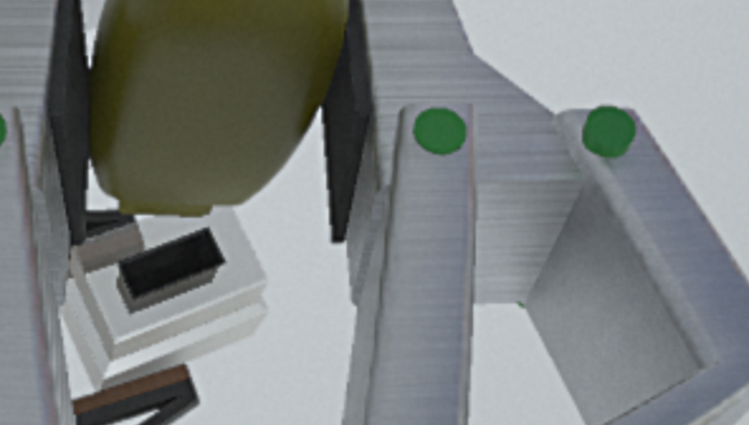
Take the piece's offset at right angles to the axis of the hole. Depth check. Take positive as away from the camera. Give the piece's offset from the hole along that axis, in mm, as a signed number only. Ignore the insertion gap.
+2
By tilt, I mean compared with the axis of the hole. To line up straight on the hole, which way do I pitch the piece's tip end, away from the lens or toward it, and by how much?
Away from the lens, 10°
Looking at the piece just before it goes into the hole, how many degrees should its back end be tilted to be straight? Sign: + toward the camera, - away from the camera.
+10°
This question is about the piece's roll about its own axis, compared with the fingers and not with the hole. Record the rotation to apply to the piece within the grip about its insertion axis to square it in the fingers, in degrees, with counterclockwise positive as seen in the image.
-4°
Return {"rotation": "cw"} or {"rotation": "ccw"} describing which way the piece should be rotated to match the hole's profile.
{"rotation": "ccw"}
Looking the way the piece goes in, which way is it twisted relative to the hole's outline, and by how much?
Clockwise, 23°
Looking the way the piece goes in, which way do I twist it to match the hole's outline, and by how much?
Counterclockwise, 23°
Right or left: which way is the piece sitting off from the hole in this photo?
left
